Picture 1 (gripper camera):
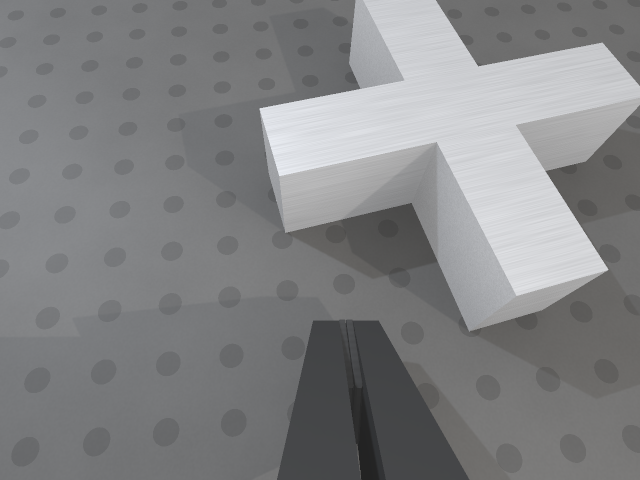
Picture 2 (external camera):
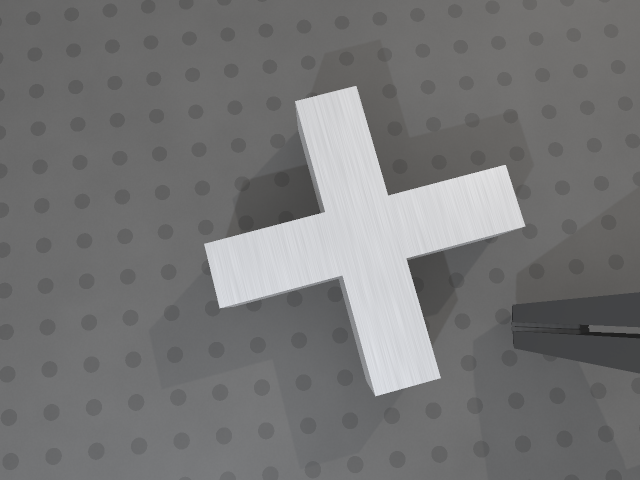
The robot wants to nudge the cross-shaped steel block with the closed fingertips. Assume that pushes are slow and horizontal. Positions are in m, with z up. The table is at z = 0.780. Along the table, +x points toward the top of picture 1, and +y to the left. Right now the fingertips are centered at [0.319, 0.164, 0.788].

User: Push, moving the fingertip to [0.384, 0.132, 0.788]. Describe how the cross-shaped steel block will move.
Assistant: It slides along with almost no turn.

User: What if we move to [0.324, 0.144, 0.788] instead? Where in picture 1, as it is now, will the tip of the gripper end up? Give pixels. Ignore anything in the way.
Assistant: [410, 327]

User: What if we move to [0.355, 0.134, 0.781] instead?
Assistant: [425, 243]

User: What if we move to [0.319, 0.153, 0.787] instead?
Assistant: [379, 346]

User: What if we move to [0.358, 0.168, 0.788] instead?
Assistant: [327, 224]
